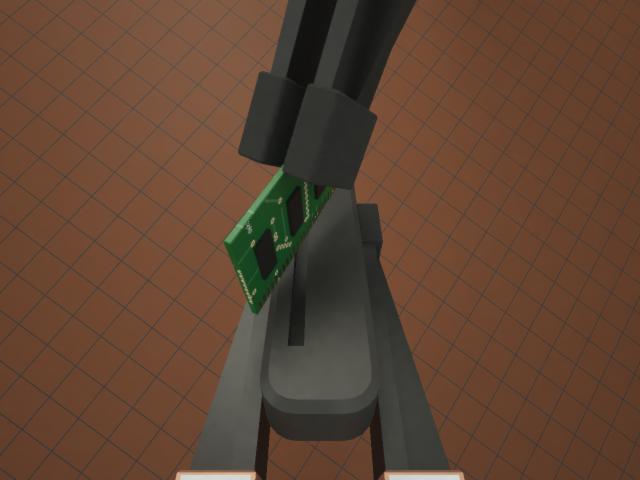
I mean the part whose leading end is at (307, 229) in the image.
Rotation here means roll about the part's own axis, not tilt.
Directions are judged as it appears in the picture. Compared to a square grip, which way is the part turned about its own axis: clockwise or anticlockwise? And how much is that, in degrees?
10 deg anticlockwise

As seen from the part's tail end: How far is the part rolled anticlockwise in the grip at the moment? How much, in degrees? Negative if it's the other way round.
+10

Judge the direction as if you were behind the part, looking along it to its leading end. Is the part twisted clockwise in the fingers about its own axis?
no

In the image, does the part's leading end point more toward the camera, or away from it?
away
